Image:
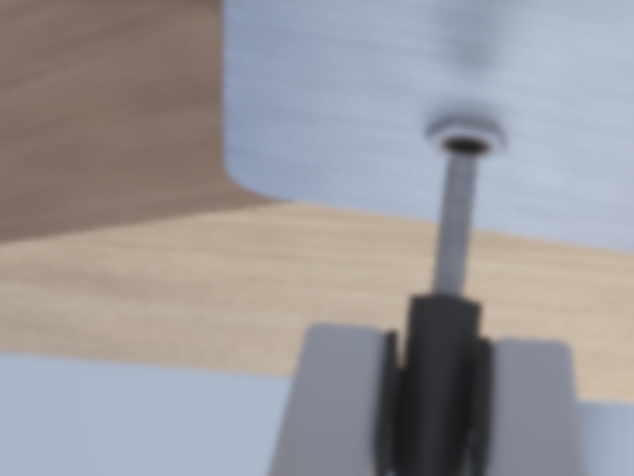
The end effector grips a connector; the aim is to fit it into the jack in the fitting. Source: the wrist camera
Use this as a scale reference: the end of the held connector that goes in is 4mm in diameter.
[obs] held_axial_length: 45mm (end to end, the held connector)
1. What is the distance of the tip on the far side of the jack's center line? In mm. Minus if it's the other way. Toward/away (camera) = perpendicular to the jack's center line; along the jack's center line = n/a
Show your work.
Tip at [463, 158], jack at [466, 146]
Gap along the axis ≈ 4.2 mm
Pushed straight in, it lands at [466, 127]
Its miss has a component of 18.3 px closer to the camera
Scale that way ≈ 3.42 px/mm
Offset = 18.3 / 3.42 = 5.4 mm
So: -5.4

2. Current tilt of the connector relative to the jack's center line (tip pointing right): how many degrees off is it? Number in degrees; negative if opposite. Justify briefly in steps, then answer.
Tip at [463, 158]
30 mm back along its center line: [434, 402]
If it were straight, that would be at [440, 399]
The difference has a component of 6.2 px left
At about 8.71 px/mm, that's 6.2 / 8.71 = 0.7 mm
Its rear end leans asin(0.7 / 30) = 1° that way, so its tip points right
So: 1

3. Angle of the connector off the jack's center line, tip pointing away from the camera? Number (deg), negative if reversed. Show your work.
Tip at [463, 158]
30 mm back along its center line: [434, 402]
If it were straight, that would be at [440, 399]
The difference has a component of 4.3 px farther from the camera
At about 1.58 px/mm, that's 4.3 / 1.58 = 2.7 mm
Its rear end leans asin(2.7 / 30) = 5° that way, so its tip points closer to the camera
So: -5
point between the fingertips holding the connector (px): [437, 359]
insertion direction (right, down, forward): [0.08, -0.96, 0.25]
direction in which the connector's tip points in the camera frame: [0.11, -0.98, 0.16]
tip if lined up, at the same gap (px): [463, 175]
